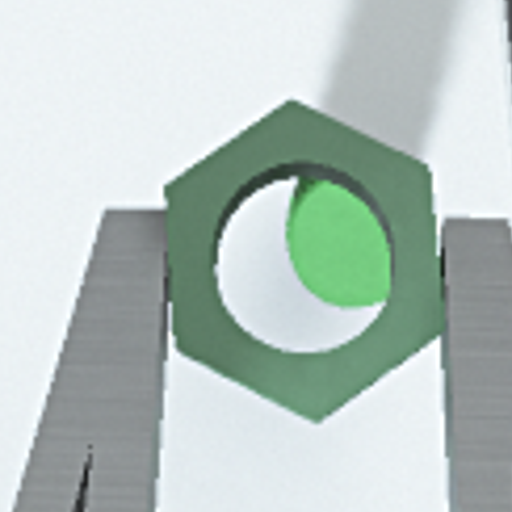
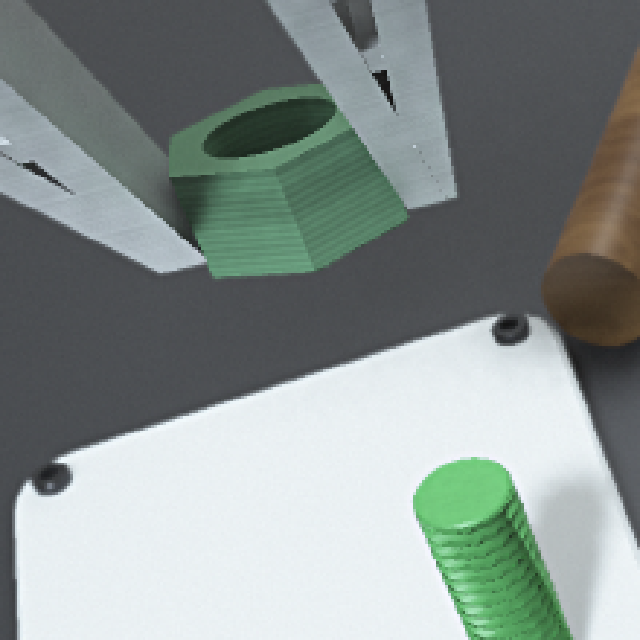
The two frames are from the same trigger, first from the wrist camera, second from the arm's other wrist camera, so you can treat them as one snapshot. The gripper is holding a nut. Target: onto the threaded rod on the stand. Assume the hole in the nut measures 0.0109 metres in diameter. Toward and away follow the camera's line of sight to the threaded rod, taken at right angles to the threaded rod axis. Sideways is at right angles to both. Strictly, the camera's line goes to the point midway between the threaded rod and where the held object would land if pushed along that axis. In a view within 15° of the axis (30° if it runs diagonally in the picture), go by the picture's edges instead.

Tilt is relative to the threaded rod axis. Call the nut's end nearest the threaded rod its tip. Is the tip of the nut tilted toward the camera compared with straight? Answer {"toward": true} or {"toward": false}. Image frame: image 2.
{"toward": true}
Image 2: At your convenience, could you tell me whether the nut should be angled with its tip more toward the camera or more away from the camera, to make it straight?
Away
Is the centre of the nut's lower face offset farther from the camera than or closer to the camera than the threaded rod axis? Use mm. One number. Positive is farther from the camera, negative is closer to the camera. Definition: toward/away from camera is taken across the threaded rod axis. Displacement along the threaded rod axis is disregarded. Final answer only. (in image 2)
1
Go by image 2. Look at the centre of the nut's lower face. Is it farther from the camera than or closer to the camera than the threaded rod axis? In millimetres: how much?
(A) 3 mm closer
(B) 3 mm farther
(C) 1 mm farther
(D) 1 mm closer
C
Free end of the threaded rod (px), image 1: [353, 240]
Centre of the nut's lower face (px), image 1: [303, 267]
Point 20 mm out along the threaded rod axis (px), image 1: [357, 268]
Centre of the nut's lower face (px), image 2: [309, 229]
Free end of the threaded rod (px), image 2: [461, 490]
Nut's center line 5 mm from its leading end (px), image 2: [286, 170]
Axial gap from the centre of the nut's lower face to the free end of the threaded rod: 29 mm
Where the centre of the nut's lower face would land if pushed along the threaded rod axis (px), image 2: [424, 494]
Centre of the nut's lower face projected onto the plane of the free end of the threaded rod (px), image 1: [305, 227]
